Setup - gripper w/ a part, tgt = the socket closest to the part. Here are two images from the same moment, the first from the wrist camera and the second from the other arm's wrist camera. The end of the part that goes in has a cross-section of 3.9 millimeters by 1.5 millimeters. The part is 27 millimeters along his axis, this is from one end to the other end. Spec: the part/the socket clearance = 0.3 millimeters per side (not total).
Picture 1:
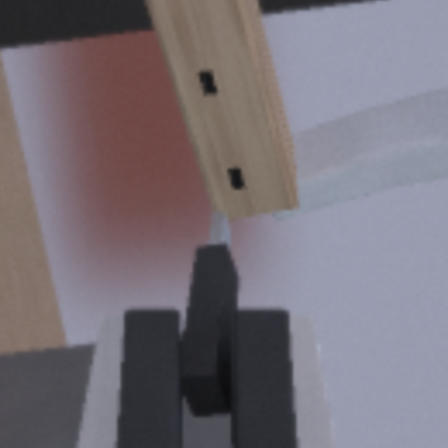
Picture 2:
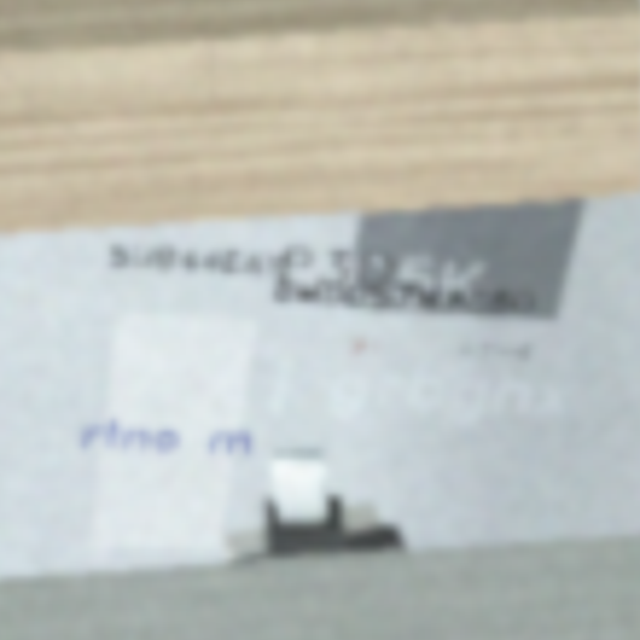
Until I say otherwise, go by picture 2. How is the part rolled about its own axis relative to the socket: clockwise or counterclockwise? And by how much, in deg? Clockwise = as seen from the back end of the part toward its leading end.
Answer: Unclear from this view: probably between 23 degrees clockwise and 7 degrees counterclockwise. A closer look or another angle would help.
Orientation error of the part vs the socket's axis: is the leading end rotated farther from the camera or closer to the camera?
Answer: Closer
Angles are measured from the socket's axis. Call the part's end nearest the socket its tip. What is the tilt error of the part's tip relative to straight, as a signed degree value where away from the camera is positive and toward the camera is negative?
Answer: -5°
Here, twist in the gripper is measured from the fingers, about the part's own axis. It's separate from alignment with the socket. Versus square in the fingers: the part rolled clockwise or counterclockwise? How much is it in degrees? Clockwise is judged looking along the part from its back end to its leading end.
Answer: Can't tell exactly from this view: somewhere between 4 degrees counterclockwise and 34 degrees counterclockwise. A closer look or another angle would help.
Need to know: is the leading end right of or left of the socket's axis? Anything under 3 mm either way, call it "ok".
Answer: ok
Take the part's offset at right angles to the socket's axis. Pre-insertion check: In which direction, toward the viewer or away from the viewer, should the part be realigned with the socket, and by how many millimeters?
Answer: Away from the viewer, 1.7 mm
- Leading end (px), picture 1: (222, 222)
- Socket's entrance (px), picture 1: (207, 82)
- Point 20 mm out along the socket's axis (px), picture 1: (208, 176)
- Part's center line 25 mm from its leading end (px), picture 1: (205, 378)
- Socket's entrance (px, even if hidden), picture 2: (257, 163)
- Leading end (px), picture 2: (297, 455)
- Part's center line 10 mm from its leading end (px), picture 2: (305, 536)
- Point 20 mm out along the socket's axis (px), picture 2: (278, 367)
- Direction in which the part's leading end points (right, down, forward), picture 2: [-0.03, -0.80, -0.60]
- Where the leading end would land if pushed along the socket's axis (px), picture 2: (269, 174)
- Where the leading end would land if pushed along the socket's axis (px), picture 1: (220, 86)
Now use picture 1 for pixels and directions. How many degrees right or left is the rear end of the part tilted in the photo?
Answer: 5° left.
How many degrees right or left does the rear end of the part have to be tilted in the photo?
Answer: 5° right.
